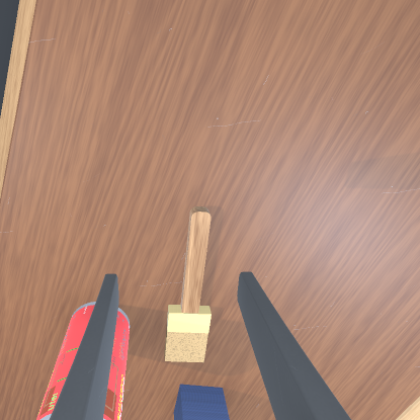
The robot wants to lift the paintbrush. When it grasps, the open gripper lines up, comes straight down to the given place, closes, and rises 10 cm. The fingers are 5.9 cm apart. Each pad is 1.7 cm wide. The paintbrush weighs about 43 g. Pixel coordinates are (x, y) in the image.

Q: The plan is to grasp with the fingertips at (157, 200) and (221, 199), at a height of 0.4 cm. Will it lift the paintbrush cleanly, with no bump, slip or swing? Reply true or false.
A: false
